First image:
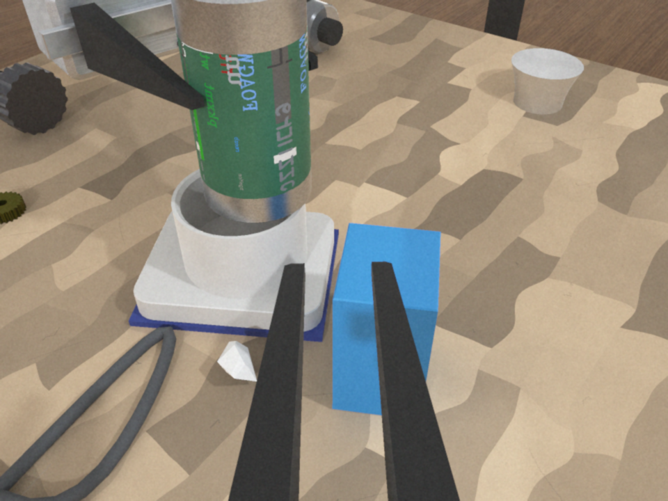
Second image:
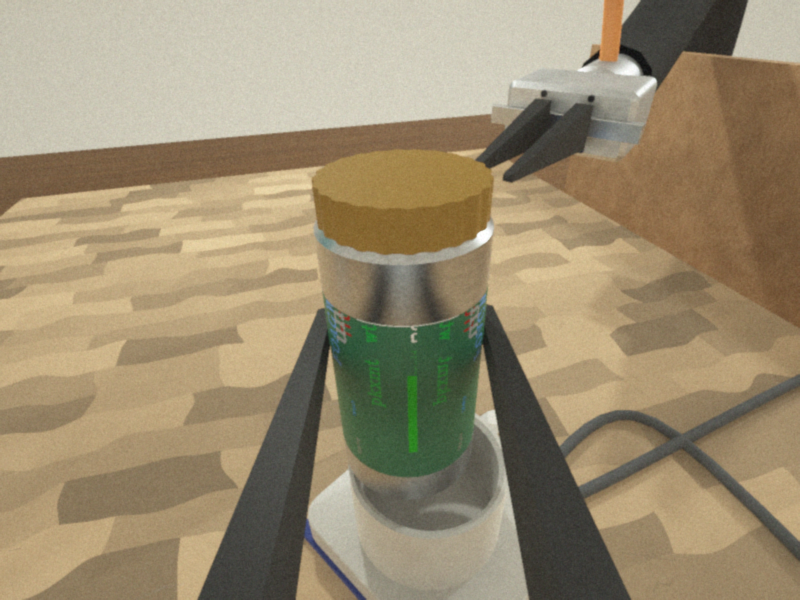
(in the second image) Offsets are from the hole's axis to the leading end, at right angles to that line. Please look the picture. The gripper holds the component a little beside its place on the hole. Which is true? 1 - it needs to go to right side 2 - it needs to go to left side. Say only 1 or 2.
1
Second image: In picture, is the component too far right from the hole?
No
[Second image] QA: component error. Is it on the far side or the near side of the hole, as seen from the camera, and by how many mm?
Far side, 6 mm
